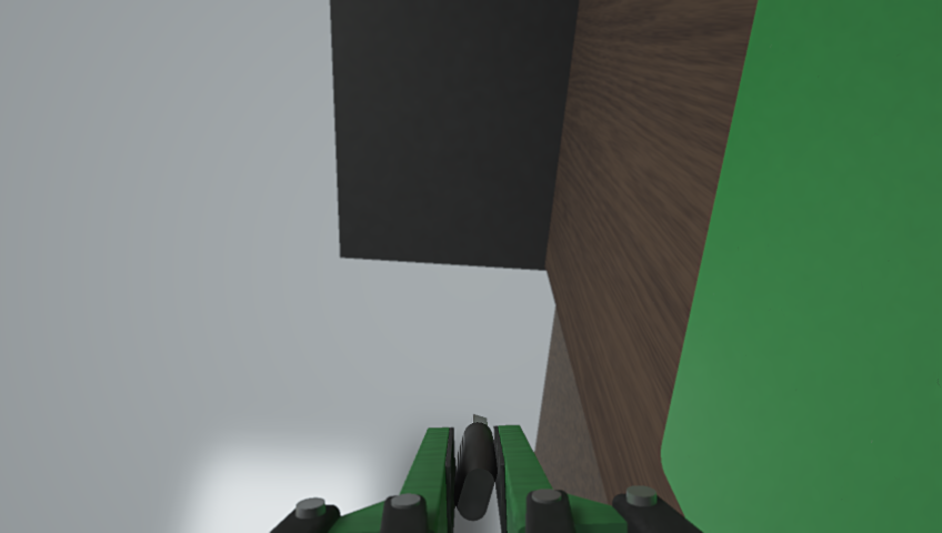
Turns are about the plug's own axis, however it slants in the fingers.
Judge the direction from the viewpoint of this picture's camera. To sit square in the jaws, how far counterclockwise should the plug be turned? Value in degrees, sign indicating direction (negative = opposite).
+18.5
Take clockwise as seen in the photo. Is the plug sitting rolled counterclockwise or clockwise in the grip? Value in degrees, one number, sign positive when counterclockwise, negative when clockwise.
-18.5
